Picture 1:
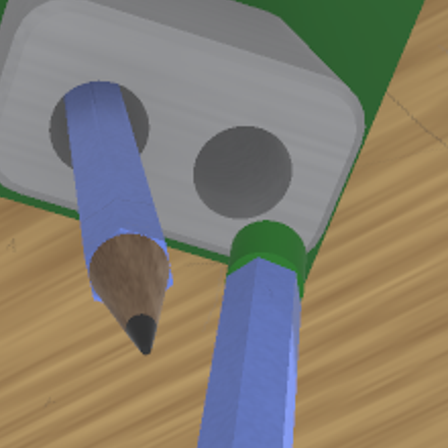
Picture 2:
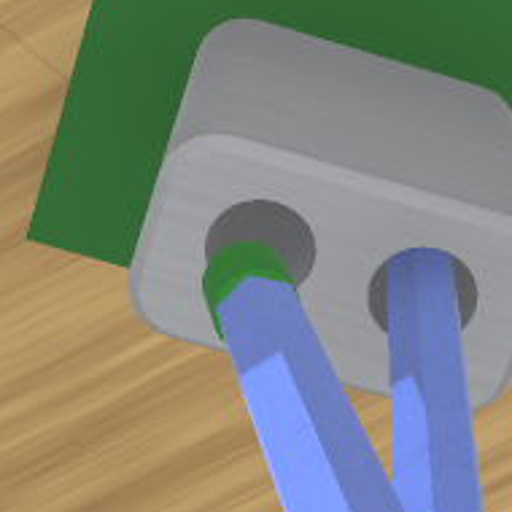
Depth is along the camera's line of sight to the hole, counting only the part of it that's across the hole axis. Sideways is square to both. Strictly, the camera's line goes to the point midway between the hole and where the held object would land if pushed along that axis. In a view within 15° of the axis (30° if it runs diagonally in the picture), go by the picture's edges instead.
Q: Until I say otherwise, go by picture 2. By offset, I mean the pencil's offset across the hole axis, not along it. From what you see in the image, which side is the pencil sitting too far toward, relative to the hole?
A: The left
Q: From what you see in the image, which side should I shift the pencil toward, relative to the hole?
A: The right
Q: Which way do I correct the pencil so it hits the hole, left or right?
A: right
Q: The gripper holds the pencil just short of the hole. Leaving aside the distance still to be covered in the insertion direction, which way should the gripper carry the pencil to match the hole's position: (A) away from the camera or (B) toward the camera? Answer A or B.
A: A
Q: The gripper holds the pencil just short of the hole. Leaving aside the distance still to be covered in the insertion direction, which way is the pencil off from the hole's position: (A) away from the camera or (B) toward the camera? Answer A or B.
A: B
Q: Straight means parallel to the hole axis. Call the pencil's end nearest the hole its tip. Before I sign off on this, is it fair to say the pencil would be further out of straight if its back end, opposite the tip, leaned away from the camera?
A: No
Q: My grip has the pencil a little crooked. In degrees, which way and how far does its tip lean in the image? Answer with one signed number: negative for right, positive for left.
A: 13.1°
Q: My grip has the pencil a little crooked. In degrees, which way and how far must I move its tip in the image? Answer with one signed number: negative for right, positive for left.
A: -13.1°
